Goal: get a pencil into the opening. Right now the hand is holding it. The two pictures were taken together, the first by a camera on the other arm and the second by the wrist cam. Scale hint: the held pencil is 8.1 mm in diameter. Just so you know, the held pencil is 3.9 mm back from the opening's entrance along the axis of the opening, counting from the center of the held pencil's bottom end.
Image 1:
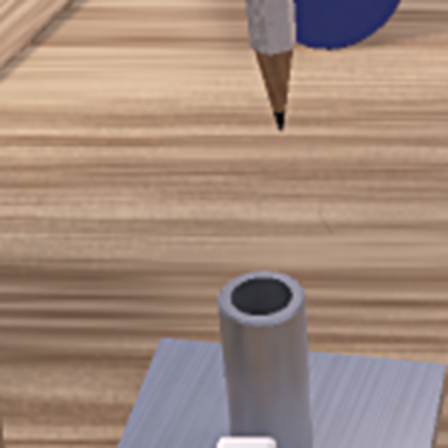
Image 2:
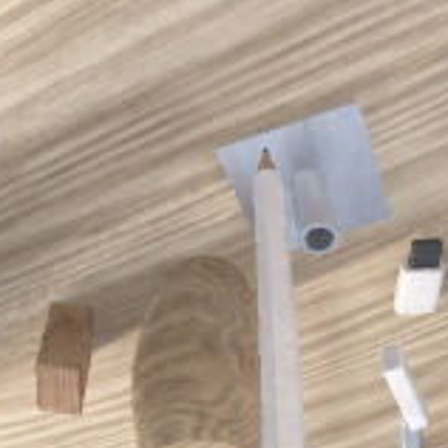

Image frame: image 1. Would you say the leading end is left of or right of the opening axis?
right
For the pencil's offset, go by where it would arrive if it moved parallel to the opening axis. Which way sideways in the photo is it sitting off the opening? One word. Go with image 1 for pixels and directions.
right
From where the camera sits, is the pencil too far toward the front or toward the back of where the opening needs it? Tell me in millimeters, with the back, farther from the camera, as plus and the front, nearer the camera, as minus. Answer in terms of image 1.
+41 mm
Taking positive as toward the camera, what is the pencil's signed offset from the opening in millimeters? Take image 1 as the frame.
-41 mm
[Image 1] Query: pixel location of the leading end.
(280, 129)
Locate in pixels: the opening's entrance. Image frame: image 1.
(261, 296)
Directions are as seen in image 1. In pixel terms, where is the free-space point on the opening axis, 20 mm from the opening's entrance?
(253, 189)
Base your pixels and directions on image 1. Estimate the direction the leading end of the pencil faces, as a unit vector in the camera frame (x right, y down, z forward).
[0.02, 0.78, 0.63]
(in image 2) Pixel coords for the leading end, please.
(265, 148)
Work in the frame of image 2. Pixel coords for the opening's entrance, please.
(319, 239)
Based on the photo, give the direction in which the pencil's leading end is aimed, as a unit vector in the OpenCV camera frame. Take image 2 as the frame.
[0.05, -0.45, 0.89]
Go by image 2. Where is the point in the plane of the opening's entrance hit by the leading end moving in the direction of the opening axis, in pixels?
(264, 142)
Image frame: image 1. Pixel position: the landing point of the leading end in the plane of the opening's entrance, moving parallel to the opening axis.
(282, 148)
